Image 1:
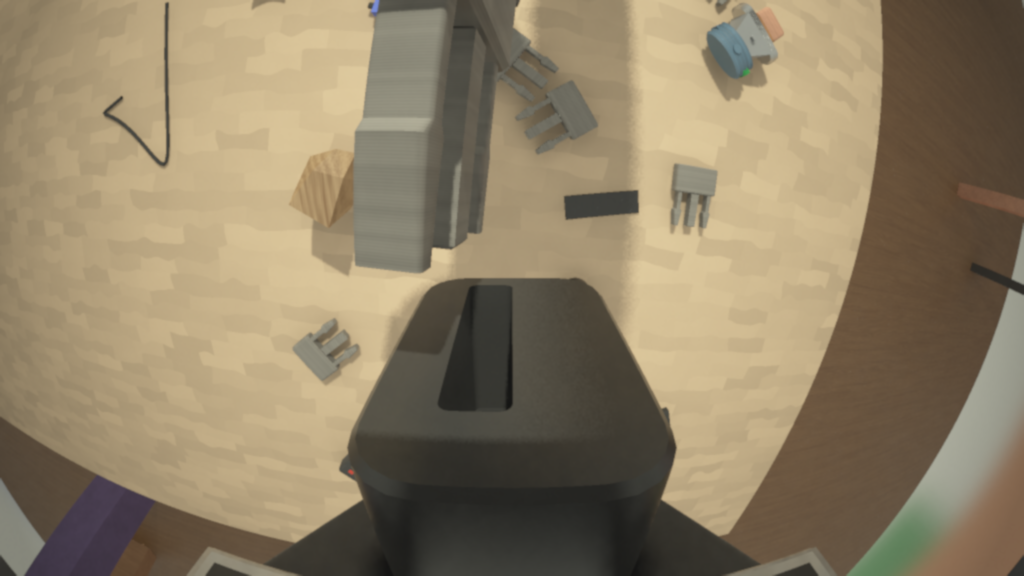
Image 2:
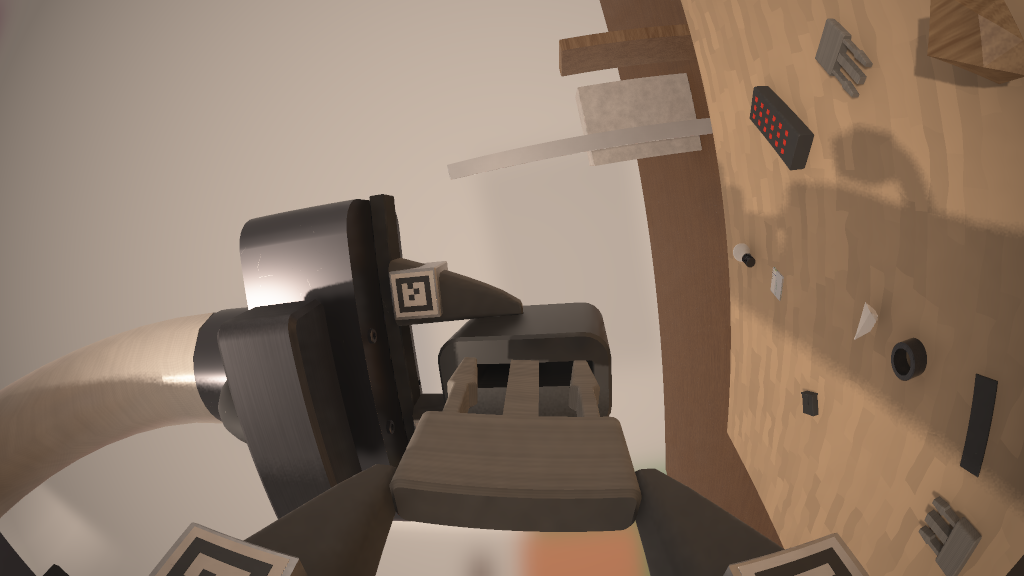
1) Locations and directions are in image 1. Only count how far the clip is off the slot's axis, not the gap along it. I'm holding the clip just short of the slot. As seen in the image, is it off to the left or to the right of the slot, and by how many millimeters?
To the left, 6.2 mm
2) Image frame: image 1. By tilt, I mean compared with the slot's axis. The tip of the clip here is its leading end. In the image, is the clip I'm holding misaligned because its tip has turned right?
No
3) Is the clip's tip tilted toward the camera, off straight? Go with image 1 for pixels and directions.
Yes.
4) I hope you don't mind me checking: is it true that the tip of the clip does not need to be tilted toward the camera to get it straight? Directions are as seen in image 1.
Yes
